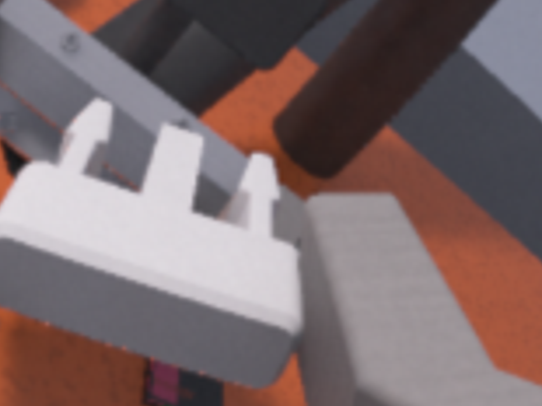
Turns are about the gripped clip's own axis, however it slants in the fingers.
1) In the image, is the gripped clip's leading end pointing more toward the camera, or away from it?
Away
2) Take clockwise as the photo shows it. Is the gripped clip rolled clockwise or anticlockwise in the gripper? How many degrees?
Clockwise, 17°
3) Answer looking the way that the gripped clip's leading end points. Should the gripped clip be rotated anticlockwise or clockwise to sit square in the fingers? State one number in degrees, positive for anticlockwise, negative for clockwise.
+17
